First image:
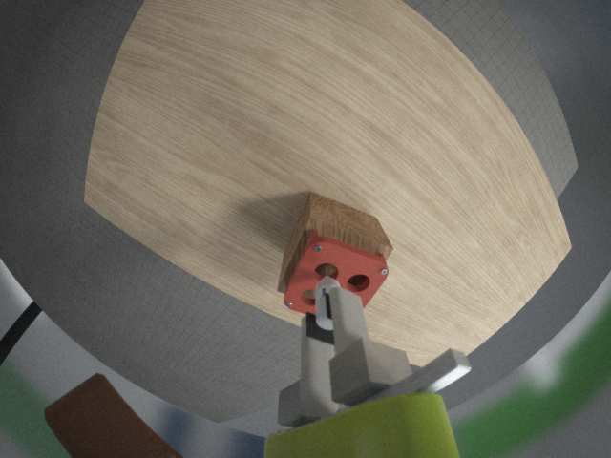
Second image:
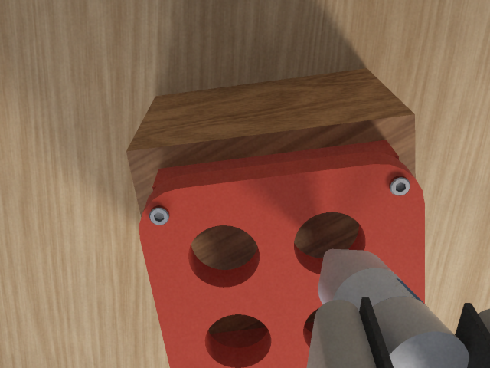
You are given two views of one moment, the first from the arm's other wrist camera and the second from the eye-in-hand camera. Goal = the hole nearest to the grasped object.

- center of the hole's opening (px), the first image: (326, 273)
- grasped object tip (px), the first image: (326, 278)
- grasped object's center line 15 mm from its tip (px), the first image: (328, 290)
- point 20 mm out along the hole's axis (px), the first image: (327, 294)
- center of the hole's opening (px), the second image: (329, 244)
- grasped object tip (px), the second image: (331, 256)
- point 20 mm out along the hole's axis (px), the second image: (345, 296)
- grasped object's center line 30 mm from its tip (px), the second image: (391, 331)
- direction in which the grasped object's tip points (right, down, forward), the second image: [-0.18, -0.29, 0.94]
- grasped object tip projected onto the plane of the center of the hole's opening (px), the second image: (328, 246)
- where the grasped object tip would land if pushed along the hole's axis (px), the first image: (326, 273)
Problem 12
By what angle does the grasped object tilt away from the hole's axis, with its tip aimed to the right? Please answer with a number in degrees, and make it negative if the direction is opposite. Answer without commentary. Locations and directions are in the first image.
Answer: -1
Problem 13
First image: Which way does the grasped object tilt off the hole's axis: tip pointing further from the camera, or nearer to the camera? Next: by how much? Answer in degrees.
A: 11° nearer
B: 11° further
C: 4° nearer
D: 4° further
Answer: B
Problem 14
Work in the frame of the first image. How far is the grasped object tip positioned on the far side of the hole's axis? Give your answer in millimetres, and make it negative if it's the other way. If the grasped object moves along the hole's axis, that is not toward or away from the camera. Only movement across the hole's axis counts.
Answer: 0.5
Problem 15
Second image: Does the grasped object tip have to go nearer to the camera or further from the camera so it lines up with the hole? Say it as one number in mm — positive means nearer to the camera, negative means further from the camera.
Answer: 0.4
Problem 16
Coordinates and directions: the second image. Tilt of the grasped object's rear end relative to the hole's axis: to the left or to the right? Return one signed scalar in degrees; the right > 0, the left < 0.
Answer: 11
